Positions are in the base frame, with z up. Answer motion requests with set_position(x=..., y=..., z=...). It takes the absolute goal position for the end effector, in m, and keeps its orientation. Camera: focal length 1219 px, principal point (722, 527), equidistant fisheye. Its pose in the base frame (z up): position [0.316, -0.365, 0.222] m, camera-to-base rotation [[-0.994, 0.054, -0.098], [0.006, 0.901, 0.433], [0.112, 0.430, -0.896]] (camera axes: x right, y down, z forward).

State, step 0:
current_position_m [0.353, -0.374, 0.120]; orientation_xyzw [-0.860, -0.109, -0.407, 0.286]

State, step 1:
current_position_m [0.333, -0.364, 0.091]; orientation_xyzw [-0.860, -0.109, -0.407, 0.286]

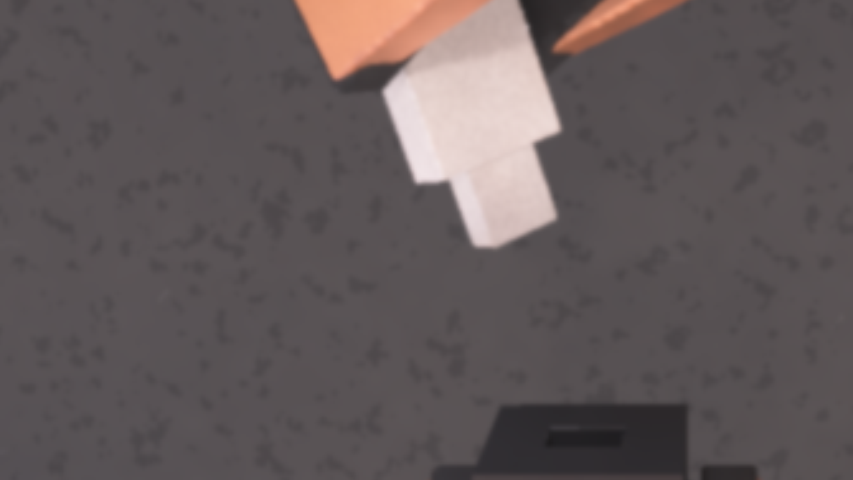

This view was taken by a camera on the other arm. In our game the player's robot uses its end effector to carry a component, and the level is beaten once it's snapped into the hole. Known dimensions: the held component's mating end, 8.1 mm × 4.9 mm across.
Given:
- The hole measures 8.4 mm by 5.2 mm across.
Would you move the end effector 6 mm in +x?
set_position(x=0.339, y=-0.364, z=0.091)
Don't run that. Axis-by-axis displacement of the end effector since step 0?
[-0.020, 0.010, -0.029]
